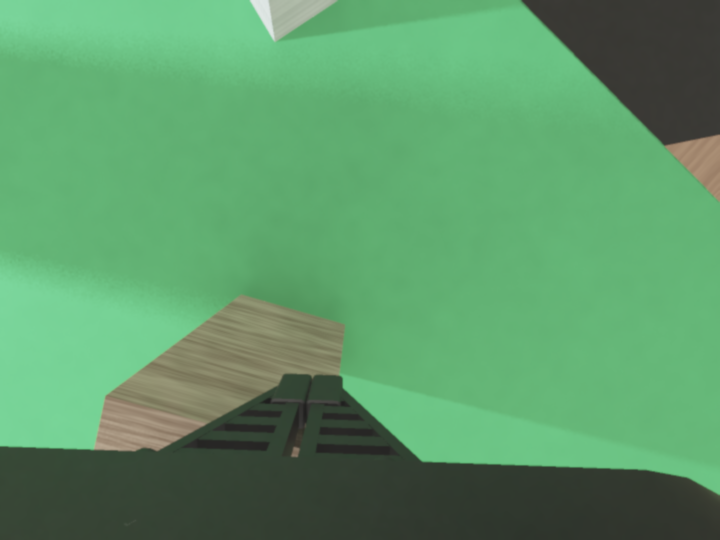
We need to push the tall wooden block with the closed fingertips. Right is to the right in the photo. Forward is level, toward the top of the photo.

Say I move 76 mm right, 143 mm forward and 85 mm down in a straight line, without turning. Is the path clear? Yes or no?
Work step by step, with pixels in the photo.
Path of the gripper's tip: (312, 386) to (494, 10)
Height above the table: 97 mm to 12 mm
Nothing is in the way.
Answer: Yes
